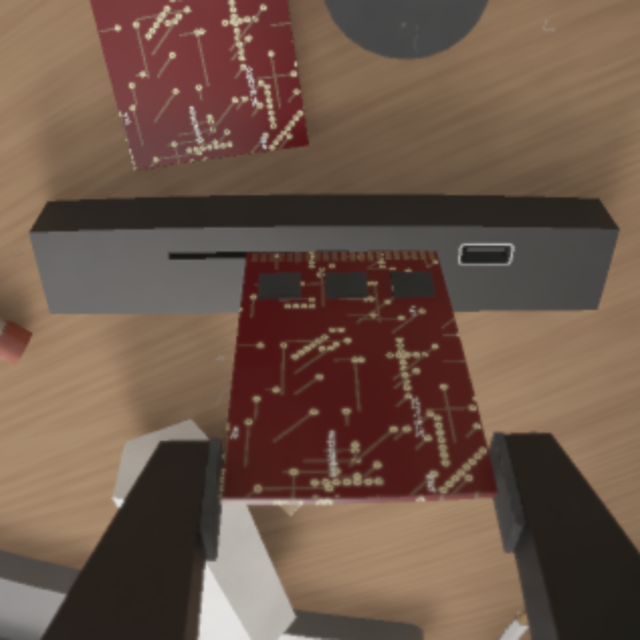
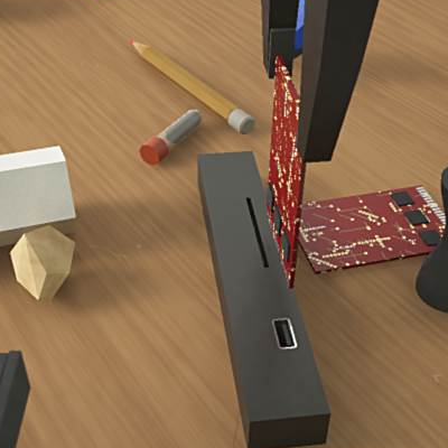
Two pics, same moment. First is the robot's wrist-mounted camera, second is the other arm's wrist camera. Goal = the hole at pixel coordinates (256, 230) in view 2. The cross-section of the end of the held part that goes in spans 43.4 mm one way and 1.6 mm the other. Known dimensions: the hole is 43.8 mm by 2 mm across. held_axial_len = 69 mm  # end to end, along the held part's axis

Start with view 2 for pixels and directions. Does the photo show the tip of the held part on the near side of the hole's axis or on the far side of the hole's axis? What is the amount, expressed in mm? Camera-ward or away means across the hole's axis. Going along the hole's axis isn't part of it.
18.1 mm to the near side
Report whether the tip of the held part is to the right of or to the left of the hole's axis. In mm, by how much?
9.1 mm right
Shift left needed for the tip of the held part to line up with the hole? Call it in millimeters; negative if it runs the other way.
9.1
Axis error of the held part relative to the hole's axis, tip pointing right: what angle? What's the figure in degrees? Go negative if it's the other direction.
0
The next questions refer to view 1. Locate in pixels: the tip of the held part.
(342, 253)
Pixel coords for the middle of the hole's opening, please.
(258, 255)
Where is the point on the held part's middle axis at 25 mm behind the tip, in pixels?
(347, 322)
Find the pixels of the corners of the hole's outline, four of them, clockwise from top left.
(167, 252), (349, 250), (349, 257), (168, 259)
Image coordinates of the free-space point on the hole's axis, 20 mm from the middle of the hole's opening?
(253, 305)
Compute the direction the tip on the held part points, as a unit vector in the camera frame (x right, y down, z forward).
[0.00, -0.61, 0.80]
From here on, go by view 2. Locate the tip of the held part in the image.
(279, 248)
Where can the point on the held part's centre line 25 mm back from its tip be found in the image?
(283, 195)
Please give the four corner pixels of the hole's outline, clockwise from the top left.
(245, 197), (250, 197), (269, 267), (264, 267)
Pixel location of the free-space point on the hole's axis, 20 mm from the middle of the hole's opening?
(259, 190)
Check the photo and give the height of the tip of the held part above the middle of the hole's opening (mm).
7.0
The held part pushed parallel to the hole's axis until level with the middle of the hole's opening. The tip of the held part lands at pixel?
(277, 262)
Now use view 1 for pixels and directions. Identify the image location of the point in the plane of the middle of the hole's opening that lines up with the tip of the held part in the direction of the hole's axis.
(340, 237)
